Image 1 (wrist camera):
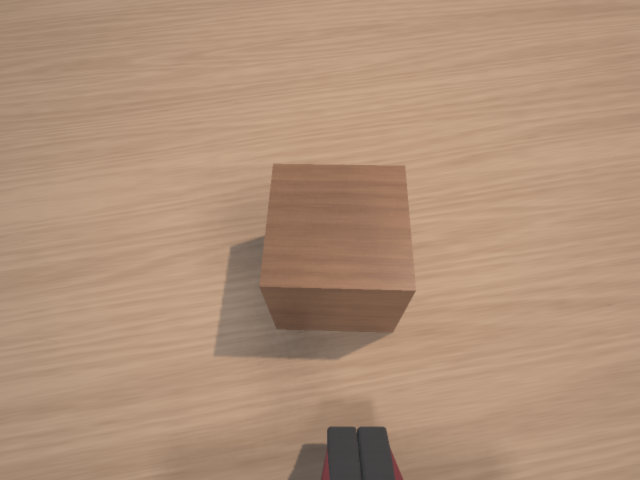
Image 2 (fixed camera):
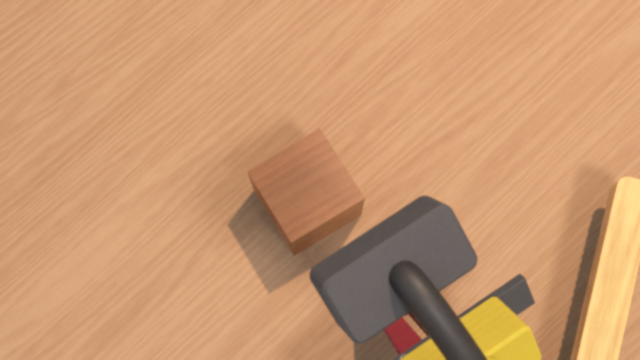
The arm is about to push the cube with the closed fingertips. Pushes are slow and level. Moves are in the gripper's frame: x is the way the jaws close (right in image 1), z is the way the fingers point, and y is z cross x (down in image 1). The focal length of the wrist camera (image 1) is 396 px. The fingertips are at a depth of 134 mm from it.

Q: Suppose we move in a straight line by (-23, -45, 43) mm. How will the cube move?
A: It slides, and turns clockwise by about 20° (seen from above).
